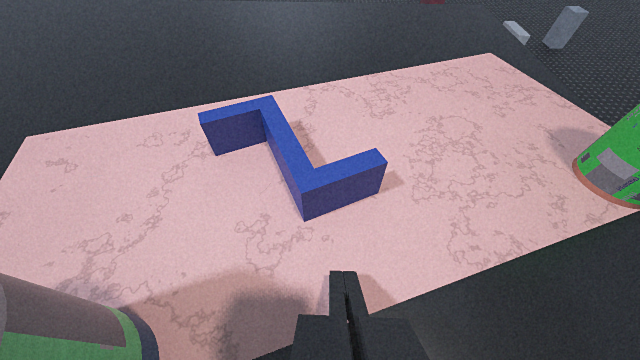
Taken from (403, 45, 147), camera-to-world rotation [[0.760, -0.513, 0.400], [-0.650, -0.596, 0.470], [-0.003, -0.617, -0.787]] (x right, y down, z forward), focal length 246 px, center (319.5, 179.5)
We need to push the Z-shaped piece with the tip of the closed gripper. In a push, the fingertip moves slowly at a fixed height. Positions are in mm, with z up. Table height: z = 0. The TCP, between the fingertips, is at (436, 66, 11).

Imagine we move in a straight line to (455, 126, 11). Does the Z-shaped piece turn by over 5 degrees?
No
